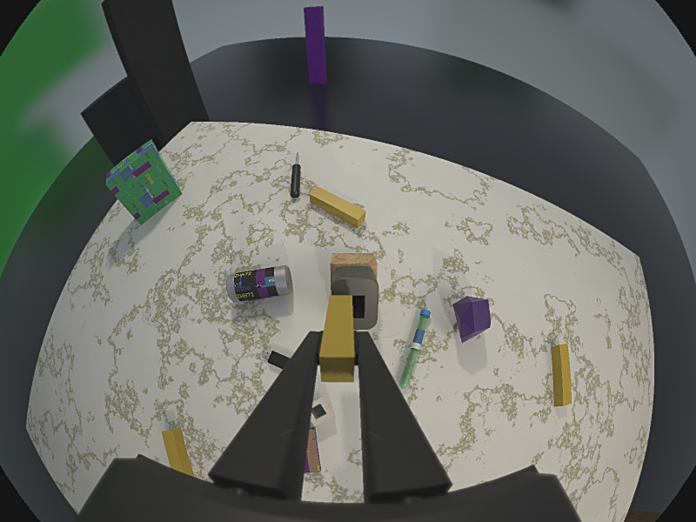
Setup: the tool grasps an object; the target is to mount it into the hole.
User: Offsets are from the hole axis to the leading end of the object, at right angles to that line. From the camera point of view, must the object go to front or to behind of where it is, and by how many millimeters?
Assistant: To behind, 5.3 mm
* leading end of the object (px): (340,305)
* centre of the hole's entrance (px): (352,307)
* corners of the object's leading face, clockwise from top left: (329,295), (352,295), (352,315), (330,315)
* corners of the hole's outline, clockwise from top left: (338,295), (365,295), (364,318), (339,318)
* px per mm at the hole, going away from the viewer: 1.2
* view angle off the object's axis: 26°
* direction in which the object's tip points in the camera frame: [0.00, -0.26, 0.96]
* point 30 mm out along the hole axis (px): (353,327)
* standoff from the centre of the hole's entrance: 8.2 mm
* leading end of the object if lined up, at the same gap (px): (352,312)
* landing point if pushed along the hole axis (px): (341,300)
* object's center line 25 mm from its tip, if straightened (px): (340,322)
